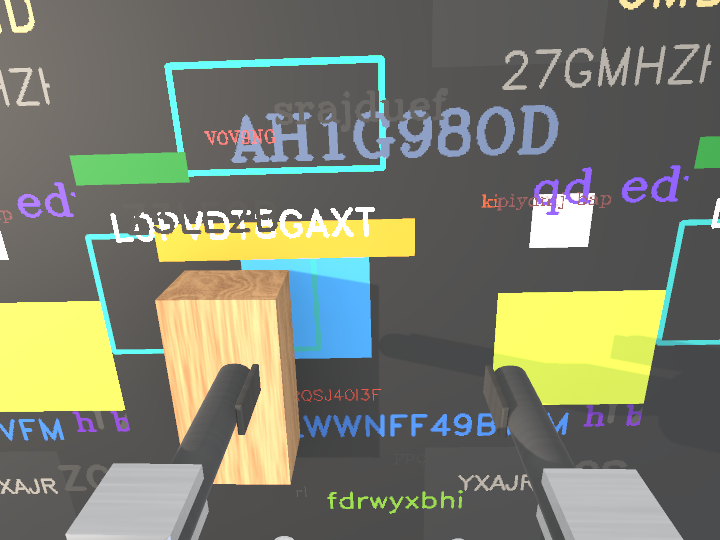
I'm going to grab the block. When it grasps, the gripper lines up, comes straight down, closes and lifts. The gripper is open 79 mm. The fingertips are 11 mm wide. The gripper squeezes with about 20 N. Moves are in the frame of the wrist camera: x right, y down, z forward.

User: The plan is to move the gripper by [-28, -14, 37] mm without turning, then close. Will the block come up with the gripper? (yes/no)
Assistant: no

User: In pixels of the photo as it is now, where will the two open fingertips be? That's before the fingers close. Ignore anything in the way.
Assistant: [211, 324] and [396, 325]
